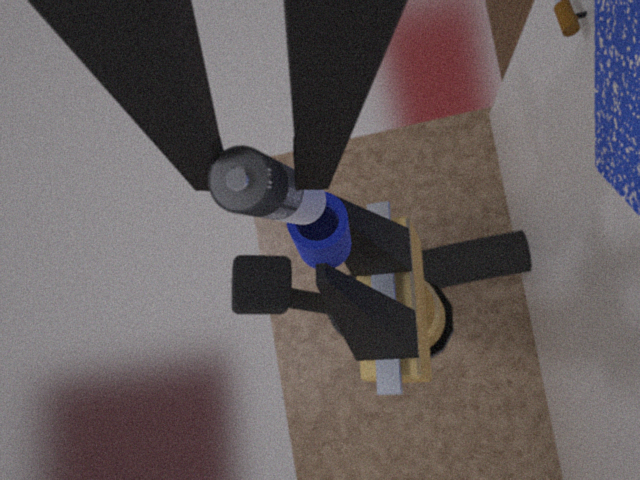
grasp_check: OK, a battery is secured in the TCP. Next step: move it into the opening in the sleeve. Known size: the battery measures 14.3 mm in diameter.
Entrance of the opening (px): [316, 219]
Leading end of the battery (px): [302, 200]
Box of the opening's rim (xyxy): [295, 198, 338, 240]
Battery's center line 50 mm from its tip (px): [238, 179]
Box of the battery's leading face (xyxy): [280, 176, 326, 224]
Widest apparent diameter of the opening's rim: 44 px
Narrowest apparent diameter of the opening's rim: 41 px
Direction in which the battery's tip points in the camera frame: [0.23, 0.02, 0.97]
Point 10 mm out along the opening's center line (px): [313, 209]
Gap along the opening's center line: 27 mm
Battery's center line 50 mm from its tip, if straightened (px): [272, 114]
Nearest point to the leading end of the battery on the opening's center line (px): [307, 190]
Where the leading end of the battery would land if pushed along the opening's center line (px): [312, 228]

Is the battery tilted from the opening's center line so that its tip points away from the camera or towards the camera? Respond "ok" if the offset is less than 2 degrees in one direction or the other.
Away

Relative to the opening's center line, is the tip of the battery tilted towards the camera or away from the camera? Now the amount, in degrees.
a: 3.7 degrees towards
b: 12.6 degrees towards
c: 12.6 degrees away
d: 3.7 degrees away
c

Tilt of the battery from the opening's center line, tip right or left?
Right

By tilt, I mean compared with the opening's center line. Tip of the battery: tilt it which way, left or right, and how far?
12.5° to the left

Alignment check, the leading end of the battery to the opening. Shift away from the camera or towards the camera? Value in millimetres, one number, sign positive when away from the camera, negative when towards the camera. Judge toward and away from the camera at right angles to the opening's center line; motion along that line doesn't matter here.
+3

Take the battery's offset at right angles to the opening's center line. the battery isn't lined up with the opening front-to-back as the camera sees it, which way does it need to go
back, away from the camera
